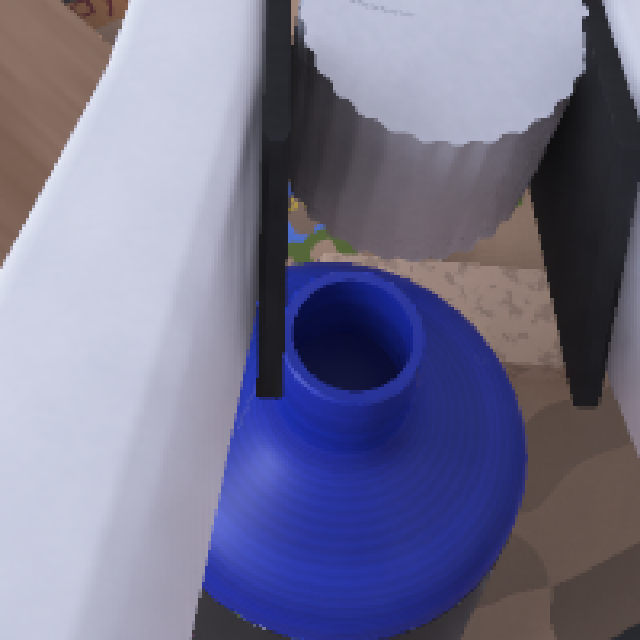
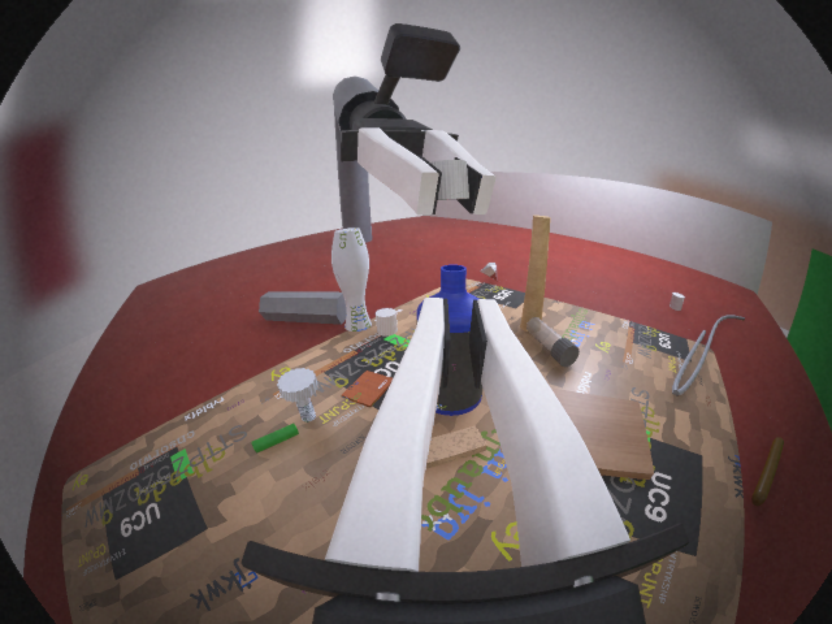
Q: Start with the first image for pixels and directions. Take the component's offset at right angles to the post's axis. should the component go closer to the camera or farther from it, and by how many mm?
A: farther from the camera, 1.2 mm
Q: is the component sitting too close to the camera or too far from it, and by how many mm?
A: too close to the camera, 1.2 mm
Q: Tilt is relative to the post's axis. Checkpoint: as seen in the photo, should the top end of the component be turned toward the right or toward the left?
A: left
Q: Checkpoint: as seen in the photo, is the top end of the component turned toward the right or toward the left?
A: right
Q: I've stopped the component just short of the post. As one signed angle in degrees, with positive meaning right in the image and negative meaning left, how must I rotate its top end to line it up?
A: -3°
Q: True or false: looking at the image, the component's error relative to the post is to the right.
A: True
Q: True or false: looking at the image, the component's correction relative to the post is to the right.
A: False
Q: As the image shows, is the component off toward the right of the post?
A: Yes
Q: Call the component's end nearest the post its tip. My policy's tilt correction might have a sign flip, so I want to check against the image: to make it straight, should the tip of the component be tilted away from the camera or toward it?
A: The tip should be tilted toward the camera.
